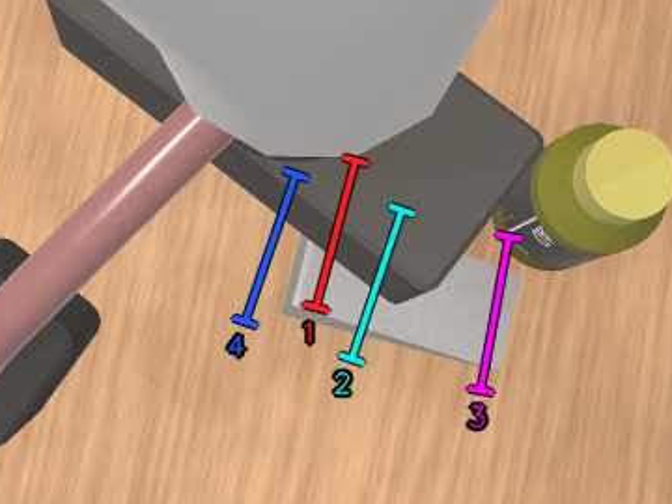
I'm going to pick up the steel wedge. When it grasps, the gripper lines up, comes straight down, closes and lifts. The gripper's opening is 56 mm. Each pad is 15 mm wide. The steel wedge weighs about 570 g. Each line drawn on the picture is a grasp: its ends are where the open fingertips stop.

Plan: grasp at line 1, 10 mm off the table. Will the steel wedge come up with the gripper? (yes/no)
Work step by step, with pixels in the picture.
Open fingertips: [316, 307] and [355, 160]
Way in: a finger hits the steel wedge at [301, 308].
Answer: no
